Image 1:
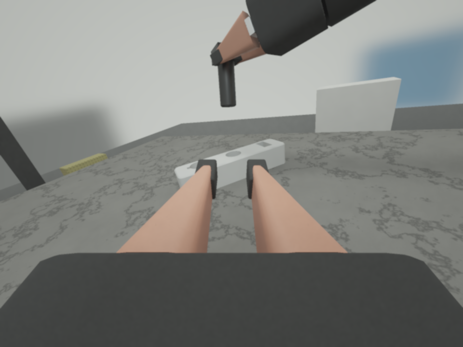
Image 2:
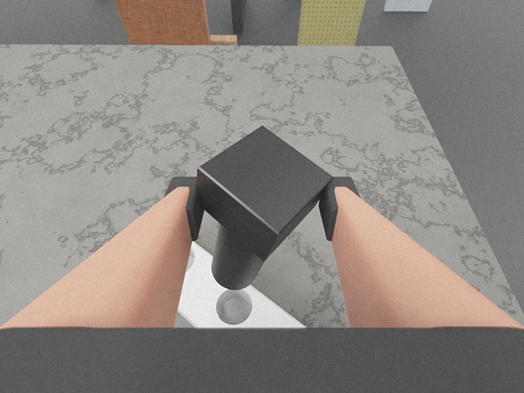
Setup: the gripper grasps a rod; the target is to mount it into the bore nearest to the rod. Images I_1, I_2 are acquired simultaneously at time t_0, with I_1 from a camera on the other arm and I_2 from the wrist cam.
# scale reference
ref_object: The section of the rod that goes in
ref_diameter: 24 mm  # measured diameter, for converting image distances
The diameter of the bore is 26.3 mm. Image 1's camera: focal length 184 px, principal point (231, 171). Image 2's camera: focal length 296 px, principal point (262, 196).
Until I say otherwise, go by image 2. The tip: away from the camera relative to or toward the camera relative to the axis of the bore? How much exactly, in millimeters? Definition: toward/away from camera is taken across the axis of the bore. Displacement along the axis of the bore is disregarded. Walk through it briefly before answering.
Image 2: tip at (234, 268), bore at (234, 305)
Image 1: tip at (228, 106), bore at (233, 153)
Let g be the gap along the axis, d the offset away from image 2's camera, and s the offset to the right in image 2
s ≈ 4.8 mm
In image 2 it looks 17.5 mm out along the axis: 0.29 g + 0.96 d - 0.04 s = 17.5
In image 1 it looks 70.1 mm out along the axis: 0.94 g + 0.09 d + 0.33 s = 70.1
Solving: g = 73.2 mm, d = -3.7 mm
Answer: Toward, 3.7 mm
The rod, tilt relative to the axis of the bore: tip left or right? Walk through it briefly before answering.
Tip at (234, 268)
50 mm back along its center line: (252, 218)
If it were straight, that would be at (224, 217)
The difference has a component of 27.4 px right
At about 2.6 px/mm, that's 27.4 / 2.6 = 10.5 mm
Its top leans asin(10.5 / 50) = 12° that way, so its tip points left
Answer: Left
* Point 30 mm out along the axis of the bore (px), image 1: (230, 136)
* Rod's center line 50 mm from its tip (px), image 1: (226, 69)
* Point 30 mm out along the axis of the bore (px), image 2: (230, 292)
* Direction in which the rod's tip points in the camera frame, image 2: [-0.22, 0.58, 0.78]
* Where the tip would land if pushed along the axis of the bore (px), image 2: (241, 308)
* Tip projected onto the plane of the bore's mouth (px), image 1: (235, 152)
